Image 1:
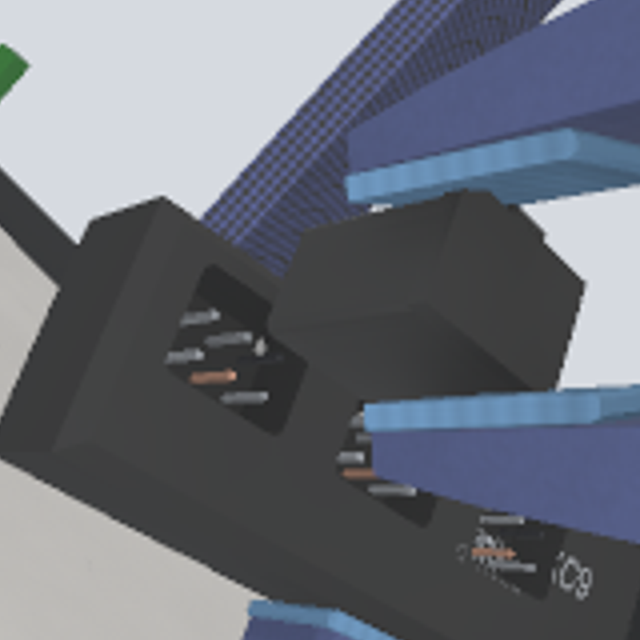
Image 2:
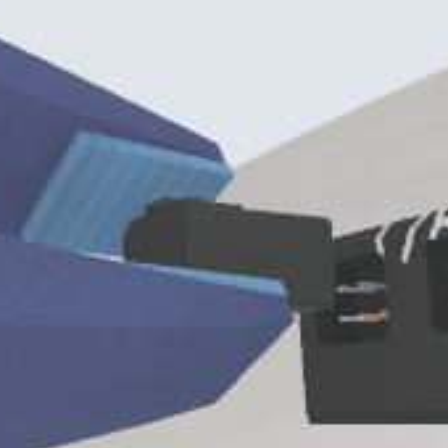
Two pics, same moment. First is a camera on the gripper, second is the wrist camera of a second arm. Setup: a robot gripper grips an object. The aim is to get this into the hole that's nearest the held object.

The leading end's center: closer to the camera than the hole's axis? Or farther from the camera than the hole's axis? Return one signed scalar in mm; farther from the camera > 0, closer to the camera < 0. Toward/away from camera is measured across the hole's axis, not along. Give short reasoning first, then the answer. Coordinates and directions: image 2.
Image 2: leading end at (298, 269), hole at (348, 301)
Image 1: leading end at (339, 317), hole at (244, 351)
Let g be the gap along the axis, d the offset away from image 2's camera, and s the offset downward in image 2
s ≈ -4.0 mm
In image 2 it looks 6.2 mm out along the axis: 0.75 g + 0.66 d + 0.02 s = 6.2
In image 1 it looks 8.7 mm out along the axis: 0.6 g - 0.6 d - 0.54 s = 8.7
Solving: g = 9.6 mm, d = -1.3 mm
Final answer: -1.3

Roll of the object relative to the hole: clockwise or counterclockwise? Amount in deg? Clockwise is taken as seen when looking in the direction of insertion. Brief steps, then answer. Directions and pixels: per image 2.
Across its leading end, its midline runs from (297, 226) to (300, 312)
Matched to the hole, that would run from (296, 226) to (301, 312)
So it's rolled about 1° clockwise
Final answer: Clockwise, 1°

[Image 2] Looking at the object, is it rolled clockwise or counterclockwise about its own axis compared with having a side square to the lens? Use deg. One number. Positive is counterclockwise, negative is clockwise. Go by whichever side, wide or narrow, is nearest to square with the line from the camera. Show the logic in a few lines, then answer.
Across its leading end, its midline runs from (297, 226) to (300, 312)
Square to the camera, that would run from (301, 225) to (296, 312)
So it's rolled about 9° counterclockwise
Final answer: 9

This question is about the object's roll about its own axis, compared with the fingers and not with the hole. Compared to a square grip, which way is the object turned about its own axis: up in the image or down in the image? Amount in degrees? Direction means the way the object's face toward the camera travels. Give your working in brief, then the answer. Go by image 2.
Across its leading end, its midline runs from (297, 226) to (300, 312)
Square in the fingers, that would run from (284, 236) to (314, 304)
So it's rolled about 32° down in the image
Final answer: Down, 32°
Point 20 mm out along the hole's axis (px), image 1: (392, 334)
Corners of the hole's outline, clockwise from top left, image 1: (207, 259), (318, 335), (279, 440), (162, 368)
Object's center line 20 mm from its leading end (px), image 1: (509, 291)
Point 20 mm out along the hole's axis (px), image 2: (221, 300)
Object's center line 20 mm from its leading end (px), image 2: (154, 262)
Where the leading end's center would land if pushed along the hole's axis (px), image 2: (356, 271)
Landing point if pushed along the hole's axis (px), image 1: (273, 326)
